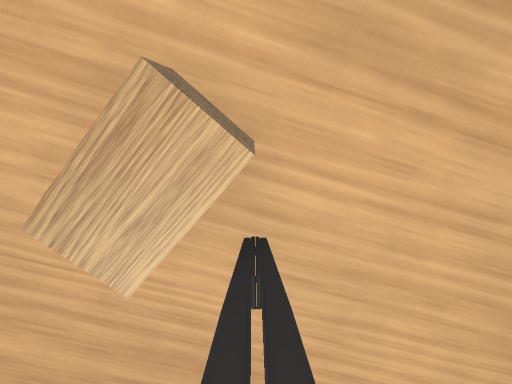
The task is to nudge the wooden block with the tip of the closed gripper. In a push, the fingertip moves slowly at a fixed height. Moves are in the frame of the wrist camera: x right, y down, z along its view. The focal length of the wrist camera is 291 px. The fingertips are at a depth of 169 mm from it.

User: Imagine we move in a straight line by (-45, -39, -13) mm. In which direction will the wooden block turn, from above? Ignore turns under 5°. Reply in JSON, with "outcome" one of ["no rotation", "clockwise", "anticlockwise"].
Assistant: {"outcome": "no rotation"}
